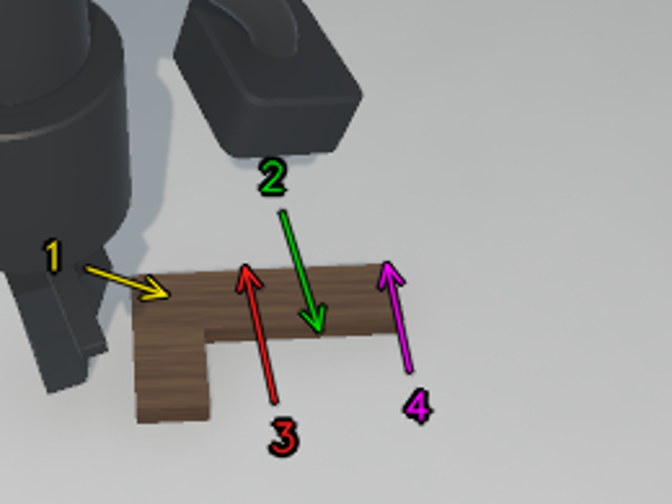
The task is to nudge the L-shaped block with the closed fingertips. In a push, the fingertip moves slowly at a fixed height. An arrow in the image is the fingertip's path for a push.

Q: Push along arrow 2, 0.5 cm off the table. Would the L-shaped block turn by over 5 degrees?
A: Yes.
